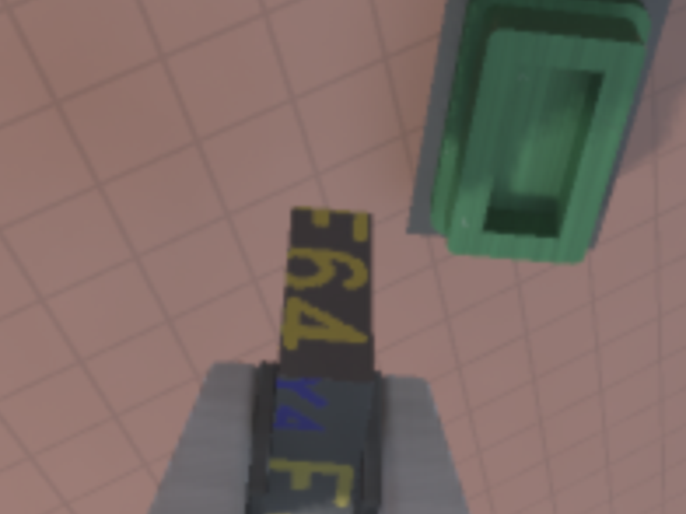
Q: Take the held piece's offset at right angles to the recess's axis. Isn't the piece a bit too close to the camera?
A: No

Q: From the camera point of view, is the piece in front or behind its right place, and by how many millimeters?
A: Behind, 0.9 mm

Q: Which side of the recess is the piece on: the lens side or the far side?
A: the far side

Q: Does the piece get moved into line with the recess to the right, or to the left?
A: right
